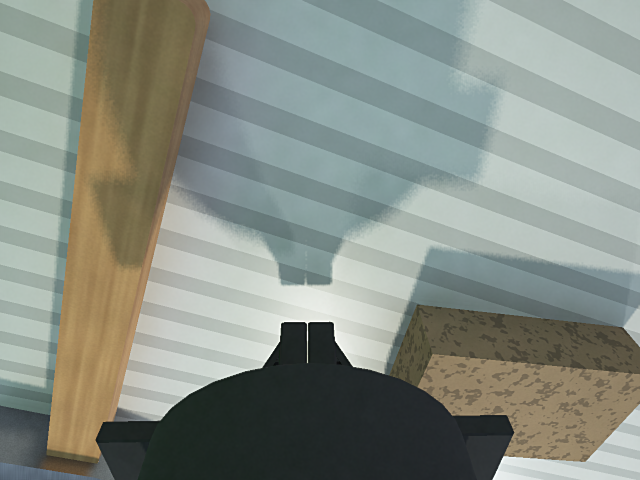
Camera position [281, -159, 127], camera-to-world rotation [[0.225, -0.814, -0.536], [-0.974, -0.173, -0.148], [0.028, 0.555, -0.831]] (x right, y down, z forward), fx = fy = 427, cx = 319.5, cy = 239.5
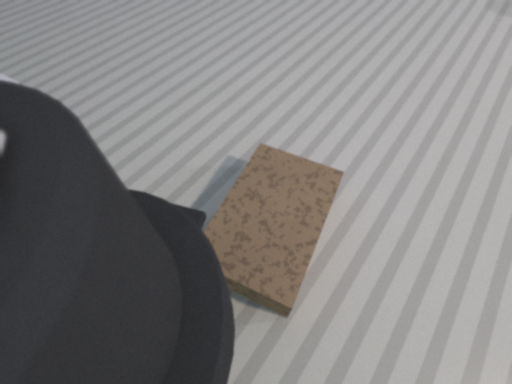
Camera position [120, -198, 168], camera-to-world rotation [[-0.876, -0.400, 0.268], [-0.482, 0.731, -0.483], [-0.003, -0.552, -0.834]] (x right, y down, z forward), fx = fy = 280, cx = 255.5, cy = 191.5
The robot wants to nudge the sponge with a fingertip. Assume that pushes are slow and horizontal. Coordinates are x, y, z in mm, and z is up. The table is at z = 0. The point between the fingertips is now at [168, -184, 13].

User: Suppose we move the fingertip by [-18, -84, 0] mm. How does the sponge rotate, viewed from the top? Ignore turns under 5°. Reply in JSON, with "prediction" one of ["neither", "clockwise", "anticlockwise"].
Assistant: {"prediction": "neither"}

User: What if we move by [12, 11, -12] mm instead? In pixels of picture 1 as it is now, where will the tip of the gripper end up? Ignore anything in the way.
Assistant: [284, 279]

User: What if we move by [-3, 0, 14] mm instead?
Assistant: [305, 365]

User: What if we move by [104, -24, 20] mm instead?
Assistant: [524, 69]

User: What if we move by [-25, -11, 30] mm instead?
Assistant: [324, 447]

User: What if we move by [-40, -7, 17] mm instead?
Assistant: [304, 434]
